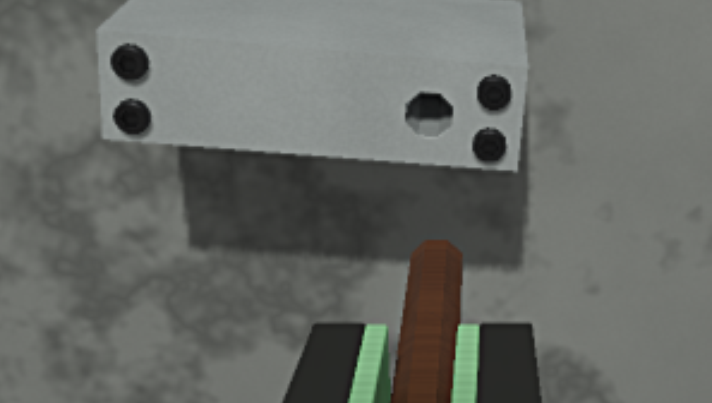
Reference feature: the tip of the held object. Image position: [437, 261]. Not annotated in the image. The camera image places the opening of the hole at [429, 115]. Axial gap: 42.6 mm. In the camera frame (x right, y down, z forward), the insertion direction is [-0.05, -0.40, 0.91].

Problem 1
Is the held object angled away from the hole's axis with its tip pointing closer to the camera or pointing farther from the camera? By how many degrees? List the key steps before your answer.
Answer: Tip at [437, 261]
30 mm back along its center line: [428, 363]
If it were straight, that would be at [426, 382]
The difference has a component of 18.4 px closer to the camera
At about 7.07 px/mm, that's 18.4 / 7.07 = 2.6 mm
Its rear end leans asin(2.6 / 30) = 5° that way, so its tip points farther from the camera
Answer: Farther, 5°
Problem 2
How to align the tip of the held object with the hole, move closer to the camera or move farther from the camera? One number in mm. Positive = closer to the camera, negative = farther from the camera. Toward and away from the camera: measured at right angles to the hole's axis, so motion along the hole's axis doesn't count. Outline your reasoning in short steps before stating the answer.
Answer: Tip at [437, 261], hole at [429, 115]
Gap along the axis ≈ 42.6 mm
Pushed straight in, it lands at [446, 146]
Its miss has a component of 29.1 px farther from the camera
Scale that way ≈ 5.22 px/mm
Offset = 29.1 / 5.22 = 5.6 mm
Answer: 5.6
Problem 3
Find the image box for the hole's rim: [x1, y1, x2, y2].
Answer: [405, 92, 452, 137]
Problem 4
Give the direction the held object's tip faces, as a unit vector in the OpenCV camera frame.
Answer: [-0.06, -0.32, 0.94]
